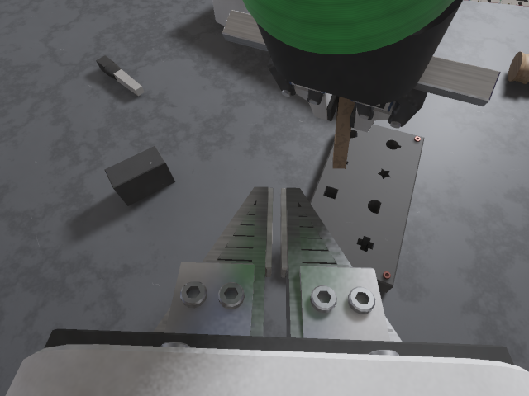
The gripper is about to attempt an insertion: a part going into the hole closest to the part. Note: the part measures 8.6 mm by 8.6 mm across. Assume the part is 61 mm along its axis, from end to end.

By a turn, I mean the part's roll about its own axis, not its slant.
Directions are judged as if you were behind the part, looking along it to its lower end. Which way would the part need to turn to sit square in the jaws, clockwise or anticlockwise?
clockwise
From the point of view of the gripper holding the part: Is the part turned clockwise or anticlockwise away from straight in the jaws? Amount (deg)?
18° anticlockwise
